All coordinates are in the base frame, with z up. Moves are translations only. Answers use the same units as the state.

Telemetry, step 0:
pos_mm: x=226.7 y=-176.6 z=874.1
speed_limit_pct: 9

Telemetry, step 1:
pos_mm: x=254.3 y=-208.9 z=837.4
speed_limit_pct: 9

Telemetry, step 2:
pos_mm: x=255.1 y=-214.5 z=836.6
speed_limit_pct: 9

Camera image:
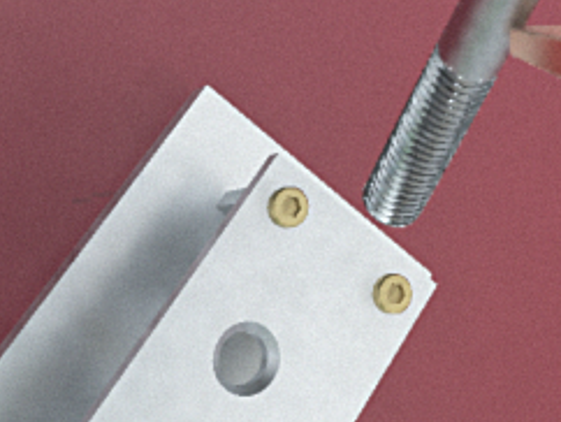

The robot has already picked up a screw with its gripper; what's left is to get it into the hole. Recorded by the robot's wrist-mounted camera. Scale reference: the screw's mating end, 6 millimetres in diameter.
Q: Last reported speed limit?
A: 9%

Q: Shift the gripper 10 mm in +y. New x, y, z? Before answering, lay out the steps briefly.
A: Now at x=255.1 y=-214.5 z=836.6
Move by x=0.0 y=10.0 z=0.0
x: 255.1 + 0.0 = 255.1
y: -214.5 + 10.0 = -204.5
z: 836.6 + 0.0 = 836.6
=> x=255.1 y=-204.5 z=836.6

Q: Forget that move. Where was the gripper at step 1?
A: x=254.3 y=-208.9 z=837.4
